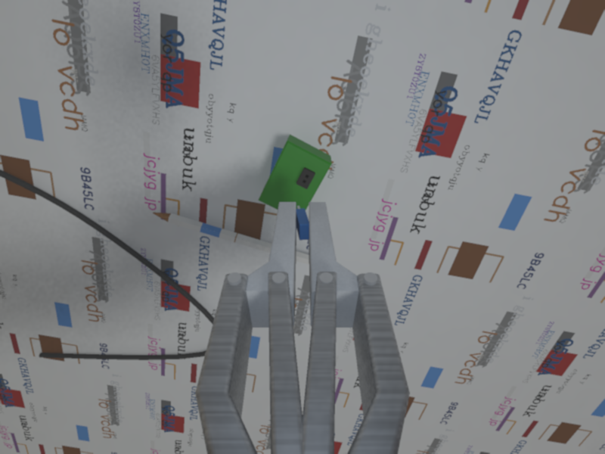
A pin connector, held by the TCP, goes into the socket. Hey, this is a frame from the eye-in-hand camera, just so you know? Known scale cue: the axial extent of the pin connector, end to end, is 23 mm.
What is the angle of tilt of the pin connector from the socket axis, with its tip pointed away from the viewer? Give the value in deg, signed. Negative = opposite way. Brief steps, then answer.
Tip at (298, 209)
20 mm back along its center line: (303, 229)
If it were straight, that would be at (295, 227)
The difference has a component of 1.8 px away from the viewer
At about 2.02 px/mm, that's 1.8 / 2.02 = 0.9 mm
Its tail end leans asin(0.9 / 20) = 3° that way, so its tip points toward the viewer
=> -3
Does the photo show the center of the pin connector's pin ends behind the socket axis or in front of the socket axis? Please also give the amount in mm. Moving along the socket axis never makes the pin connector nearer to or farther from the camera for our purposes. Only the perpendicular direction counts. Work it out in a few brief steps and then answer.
Tip at (298, 209), socket at (305, 179)
Gap along the axis ≈ 36.4 mm
Pushed straight in, it lands at (301, 186)
Its miss has a component of 8.3 px away from the viewer
Scale that way ≈ 1.61 px/mm
Offset = 8.3 / 1.61 = 5.2 mm
=> 5.2 mm behind
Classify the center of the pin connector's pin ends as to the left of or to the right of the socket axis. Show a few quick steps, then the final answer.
Tip at (298, 209), socket at (305, 179)
Gap along the axis ≈ 36.4 mm
Pushed straight in, it lands at (301, 186)
Its miss has a component of 3.0 px to the left
Scale that way ≈ 1.68 px/mm
Offset = 3.0 / 1.68 = 1.8 mm
=> Left
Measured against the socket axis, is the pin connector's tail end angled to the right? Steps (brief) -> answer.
Tip at (298, 209)
20 mm back along its center line: (303, 229)
If it were straight, that would be at (295, 227)
The difference has a component of 8.3 px to the right
At about 2.24 px/mm, that's 8.3 / 2.24 = 3.7 mm
Its tail end leans asin(3.7 / 20) = 11° that way, so its tip points to the left
=> Yes
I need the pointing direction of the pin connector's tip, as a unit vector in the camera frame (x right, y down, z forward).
[-0.13, -0.48, 0.87]
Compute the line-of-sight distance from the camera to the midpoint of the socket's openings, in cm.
19.8 cm
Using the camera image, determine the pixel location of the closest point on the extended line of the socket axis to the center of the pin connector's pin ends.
(303, 200)
